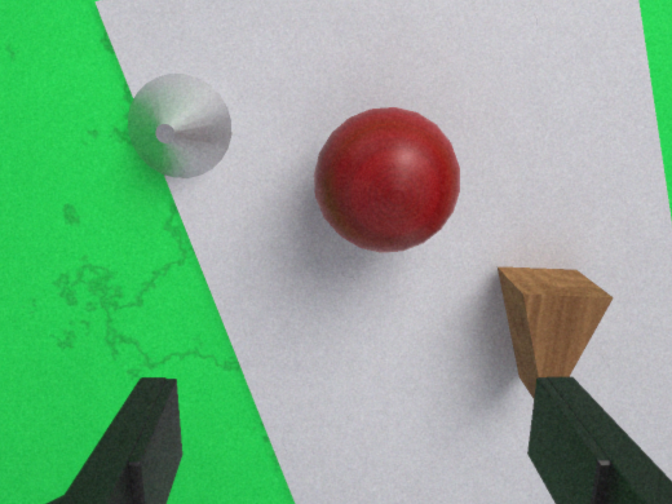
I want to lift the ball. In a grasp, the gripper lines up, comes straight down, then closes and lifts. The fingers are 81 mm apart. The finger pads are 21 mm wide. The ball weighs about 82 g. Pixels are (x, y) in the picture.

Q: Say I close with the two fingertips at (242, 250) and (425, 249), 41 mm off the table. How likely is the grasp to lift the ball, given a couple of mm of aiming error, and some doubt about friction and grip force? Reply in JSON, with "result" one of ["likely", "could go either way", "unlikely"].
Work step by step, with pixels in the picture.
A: Way in: a finger hits the ball at (431, 233).
Answer: {"result": "unlikely"}
